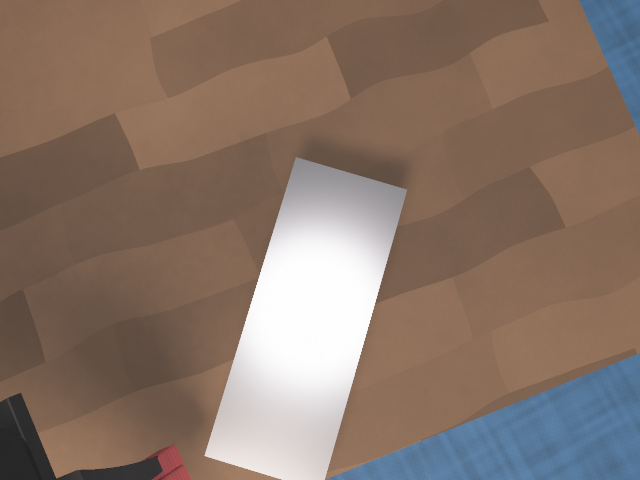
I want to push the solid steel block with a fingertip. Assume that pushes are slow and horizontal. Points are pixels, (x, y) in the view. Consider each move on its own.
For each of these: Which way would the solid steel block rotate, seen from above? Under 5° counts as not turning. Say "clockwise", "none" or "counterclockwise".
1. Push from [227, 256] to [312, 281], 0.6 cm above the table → clockwise
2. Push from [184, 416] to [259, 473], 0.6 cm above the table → counterclockwise
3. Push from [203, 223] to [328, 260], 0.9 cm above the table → clockwise
